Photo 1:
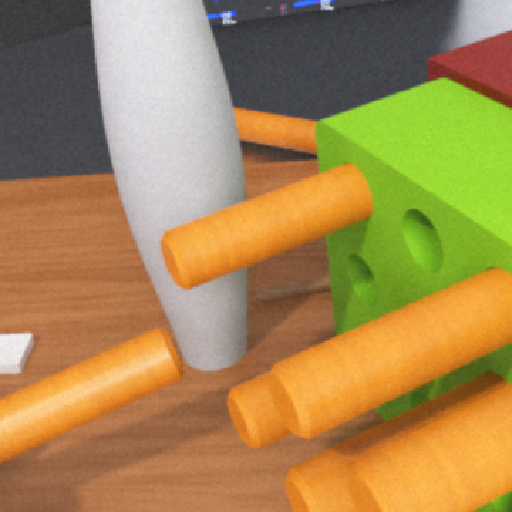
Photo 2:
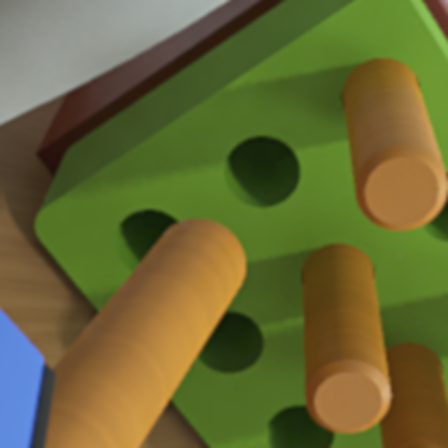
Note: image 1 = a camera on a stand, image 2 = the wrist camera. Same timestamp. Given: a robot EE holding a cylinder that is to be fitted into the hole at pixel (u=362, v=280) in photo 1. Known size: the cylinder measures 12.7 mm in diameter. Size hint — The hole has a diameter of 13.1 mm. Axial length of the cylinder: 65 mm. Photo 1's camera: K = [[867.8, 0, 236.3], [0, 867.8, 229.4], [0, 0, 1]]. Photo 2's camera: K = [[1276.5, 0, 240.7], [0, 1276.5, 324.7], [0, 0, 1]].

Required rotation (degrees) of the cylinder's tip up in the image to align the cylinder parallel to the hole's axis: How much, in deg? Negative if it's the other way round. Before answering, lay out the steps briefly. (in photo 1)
Tip at (176, 350)
30 mm back along its center line: (51, 407)
If it were straight, that would be at (47, 404)
The difference has a component of 4.6 px down in the image
At about 4.65 px/mm, that's 4.6 / 4.65 = 1.0 mm
Its back end leans asin(1.0 / 30) = 2° that way, so its tip points up in the image
So: -2
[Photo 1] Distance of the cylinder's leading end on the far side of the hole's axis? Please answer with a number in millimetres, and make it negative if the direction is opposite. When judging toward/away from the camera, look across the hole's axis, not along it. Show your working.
Photo 1: tip at (176, 350), hole at (362, 280)
Photo 2: tip at (204, 257), hole at (262, 172)
Let g be the gap along the axis, d the offset away from photo 1's camera, and s the offset downward in photo 1
s ≈ -1.9 mm
In photo 1 it looks 44.1 mm out along the axis: 0.91 g + 0.4 d = 44.1
In photo 2 it looks -7.5 mm across the axis (right is positive): -0.98 d - 0.22 s = -7.5
Solving: g = 44.9 mm, d = 8.1 mm
So: 8.1
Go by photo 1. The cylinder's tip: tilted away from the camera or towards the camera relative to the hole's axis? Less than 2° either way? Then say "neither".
Towards
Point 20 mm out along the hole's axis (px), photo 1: (286, 313)
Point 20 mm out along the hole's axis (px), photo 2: (260, 216)
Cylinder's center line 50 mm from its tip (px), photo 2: (74, 436)
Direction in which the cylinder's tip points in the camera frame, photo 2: [0.25, -0.42, 0.87]
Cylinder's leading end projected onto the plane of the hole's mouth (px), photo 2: (219, 150)
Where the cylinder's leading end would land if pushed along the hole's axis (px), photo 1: (346, 278)
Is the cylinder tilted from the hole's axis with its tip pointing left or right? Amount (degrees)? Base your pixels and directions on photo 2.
Right, 13°
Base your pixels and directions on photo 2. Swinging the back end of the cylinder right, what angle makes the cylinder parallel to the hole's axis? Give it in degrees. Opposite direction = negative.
13
